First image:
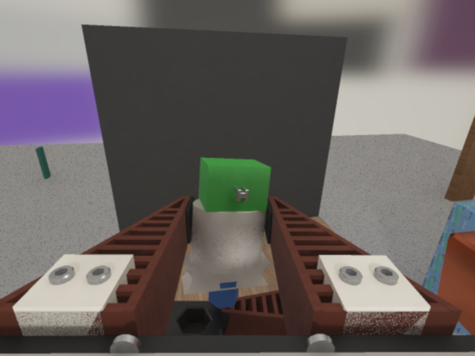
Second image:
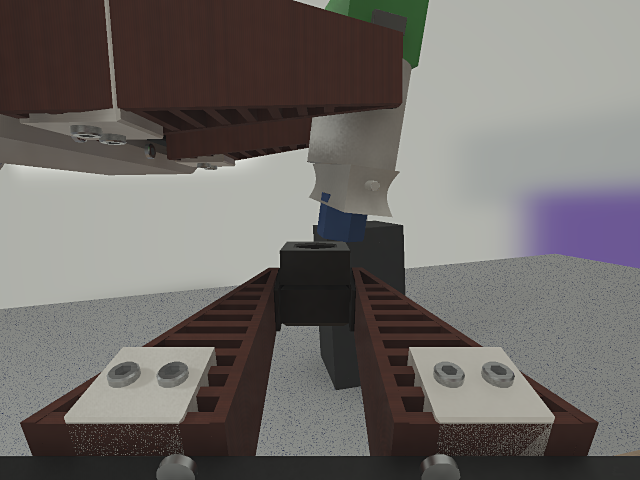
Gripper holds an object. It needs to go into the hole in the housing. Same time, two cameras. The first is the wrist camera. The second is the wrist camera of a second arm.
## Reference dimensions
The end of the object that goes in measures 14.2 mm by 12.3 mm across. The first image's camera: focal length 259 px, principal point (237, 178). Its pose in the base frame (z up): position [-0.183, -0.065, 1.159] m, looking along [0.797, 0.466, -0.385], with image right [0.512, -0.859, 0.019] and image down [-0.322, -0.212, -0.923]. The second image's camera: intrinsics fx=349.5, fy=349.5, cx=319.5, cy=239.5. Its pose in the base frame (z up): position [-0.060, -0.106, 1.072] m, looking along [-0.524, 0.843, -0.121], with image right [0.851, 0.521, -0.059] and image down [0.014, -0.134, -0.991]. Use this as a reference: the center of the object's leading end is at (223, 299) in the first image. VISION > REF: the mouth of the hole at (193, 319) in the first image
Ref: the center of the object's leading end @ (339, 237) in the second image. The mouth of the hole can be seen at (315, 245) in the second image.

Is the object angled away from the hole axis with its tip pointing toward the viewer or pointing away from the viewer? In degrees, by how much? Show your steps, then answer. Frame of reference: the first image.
If it were straight, the object would be seen about 46° from end-on
It's seen about 53° from end-on
Its back end leans 53 - 46 = 7° away from the viewer, so its tip points toward the viewer
Final answer: Toward, 7°
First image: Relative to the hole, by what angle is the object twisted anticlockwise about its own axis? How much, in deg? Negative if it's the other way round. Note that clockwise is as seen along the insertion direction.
15
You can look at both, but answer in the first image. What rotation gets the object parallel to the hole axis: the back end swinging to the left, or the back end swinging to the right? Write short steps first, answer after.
Tip at (223, 299)
50 mm back along its center line: (231, 195)
If it were straight, that would be at (222, 200)
The difference has a component of 10.0 px to the right
At about 2.42 px/mm, that's 10.0 / 2.42 = 4.1 mm
Its back end leans asin(4.1 / 50) = 5° that way, so its tip points to the left
Final answer: Left
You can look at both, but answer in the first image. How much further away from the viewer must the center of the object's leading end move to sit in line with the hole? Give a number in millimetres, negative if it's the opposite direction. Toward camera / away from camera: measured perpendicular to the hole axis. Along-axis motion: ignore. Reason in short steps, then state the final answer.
The first image: tip at (223, 299), hole at (193, 319)
The second image: tip at (339, 237), hole at (315, 245)
Let g be the gap along the axis, d the offset away from the first image's camera, and s the offset to the right in the first image
s ≈ 13.5 mm
In the first image it looks 6.3 mm out along the axis: 0.68 g + 0.73 d - 0.06 s = 6.3
In the second image it looks 2.4 mm out along the axis: 0.99 g + 0.01 d - 0.13 s = 2.4
Solving: g = 4.1 mm, d = 5.9 mm
Final answer: -5.9
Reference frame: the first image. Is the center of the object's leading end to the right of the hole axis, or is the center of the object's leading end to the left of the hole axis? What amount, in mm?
Right, 13.5 mm
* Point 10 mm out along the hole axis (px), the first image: (192, 301)
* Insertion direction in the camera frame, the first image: [-0.01, 0.94, 0.33]
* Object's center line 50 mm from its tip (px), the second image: (364, 56)
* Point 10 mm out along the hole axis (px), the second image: (315, 215)
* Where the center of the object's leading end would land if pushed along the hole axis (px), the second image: (339, 251)
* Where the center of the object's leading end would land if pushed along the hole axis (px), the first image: (223, 305)
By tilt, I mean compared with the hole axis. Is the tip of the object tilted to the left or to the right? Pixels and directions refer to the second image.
The tip is tilted to the left.
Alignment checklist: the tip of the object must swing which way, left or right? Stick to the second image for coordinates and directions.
right
